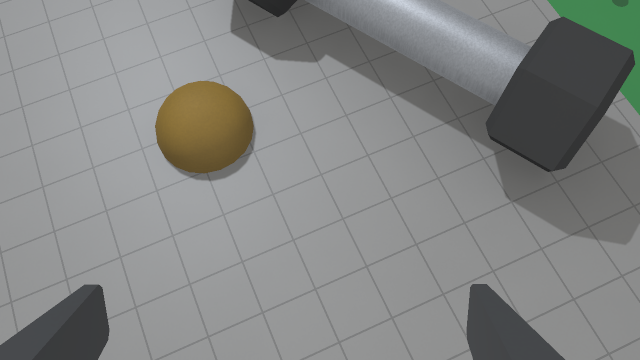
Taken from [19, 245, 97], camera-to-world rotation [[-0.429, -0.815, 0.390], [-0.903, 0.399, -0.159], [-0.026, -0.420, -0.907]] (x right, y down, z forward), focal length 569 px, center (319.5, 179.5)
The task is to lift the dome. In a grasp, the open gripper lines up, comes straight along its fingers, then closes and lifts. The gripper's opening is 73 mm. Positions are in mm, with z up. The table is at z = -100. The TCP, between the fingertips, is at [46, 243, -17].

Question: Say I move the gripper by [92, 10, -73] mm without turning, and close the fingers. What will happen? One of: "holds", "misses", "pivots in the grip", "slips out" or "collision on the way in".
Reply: slips out

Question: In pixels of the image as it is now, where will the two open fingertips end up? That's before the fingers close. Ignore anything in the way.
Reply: [83, 141] and [275, 139]

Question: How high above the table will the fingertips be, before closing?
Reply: 10 mm

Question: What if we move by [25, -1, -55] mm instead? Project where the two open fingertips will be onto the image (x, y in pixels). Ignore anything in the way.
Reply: [152, 271] and [390, 271]

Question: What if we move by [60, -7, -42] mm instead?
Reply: [122, 156] and [356, 154]
